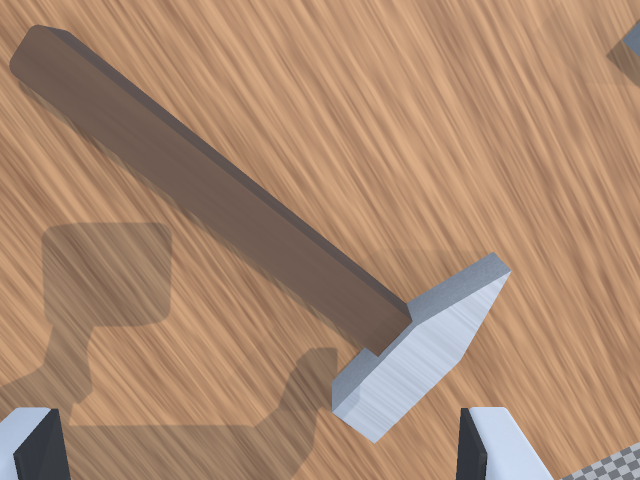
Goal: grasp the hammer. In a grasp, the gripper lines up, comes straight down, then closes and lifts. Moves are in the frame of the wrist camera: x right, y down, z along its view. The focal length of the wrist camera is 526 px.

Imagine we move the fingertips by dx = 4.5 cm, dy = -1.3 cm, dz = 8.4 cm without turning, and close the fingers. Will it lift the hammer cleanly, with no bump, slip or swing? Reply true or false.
true
